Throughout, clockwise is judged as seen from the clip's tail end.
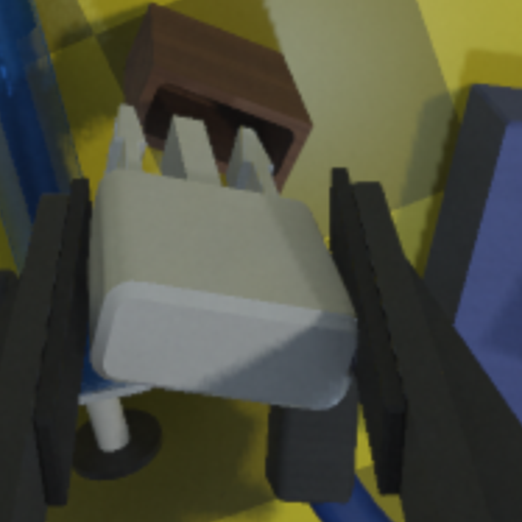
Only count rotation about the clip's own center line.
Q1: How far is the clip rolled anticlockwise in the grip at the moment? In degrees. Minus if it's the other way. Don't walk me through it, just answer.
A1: -16
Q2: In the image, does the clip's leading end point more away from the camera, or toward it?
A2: Away
